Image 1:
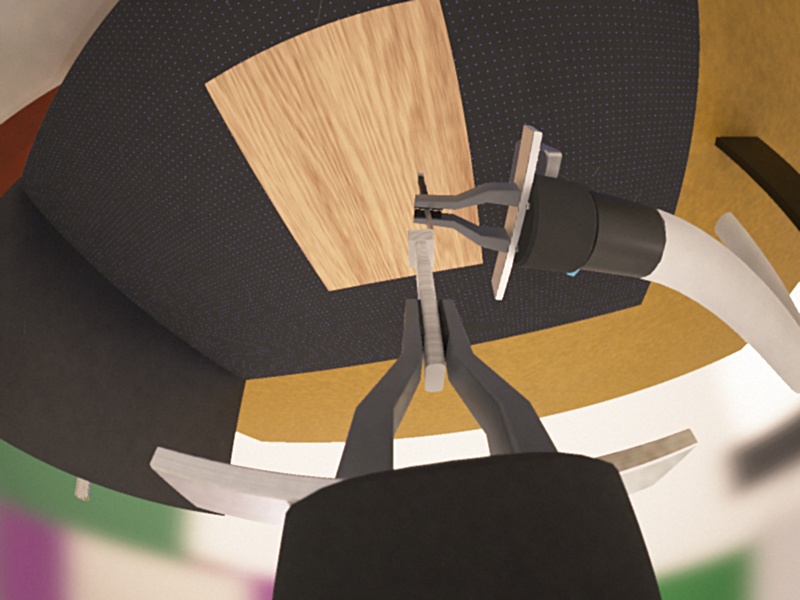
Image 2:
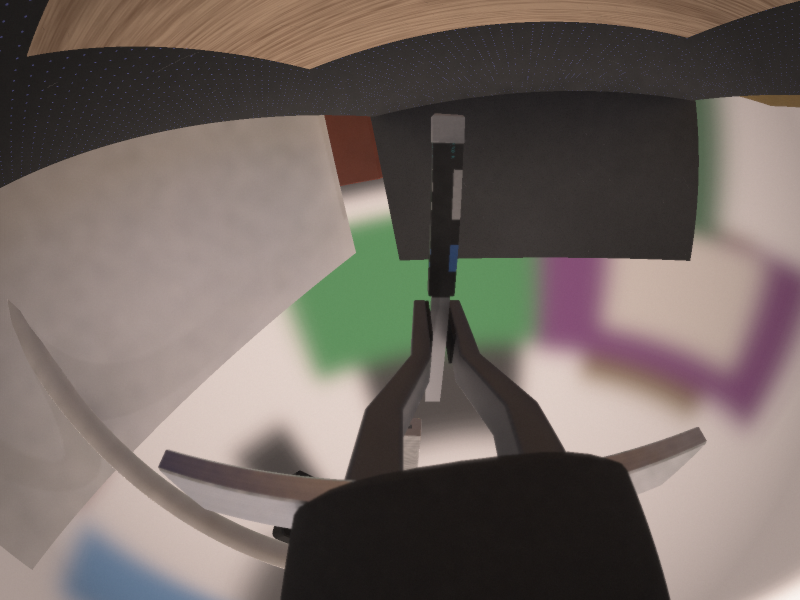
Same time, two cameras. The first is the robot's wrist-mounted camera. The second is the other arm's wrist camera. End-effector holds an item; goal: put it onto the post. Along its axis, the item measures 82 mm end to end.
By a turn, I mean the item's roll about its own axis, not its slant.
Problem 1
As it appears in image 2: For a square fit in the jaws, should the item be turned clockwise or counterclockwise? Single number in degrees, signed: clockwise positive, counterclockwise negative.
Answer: -4

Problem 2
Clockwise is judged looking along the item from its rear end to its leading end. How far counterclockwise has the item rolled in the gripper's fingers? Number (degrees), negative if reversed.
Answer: 4

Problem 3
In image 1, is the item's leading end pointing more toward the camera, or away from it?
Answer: away

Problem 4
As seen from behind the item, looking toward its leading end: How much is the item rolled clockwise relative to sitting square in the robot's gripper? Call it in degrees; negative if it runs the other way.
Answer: -4
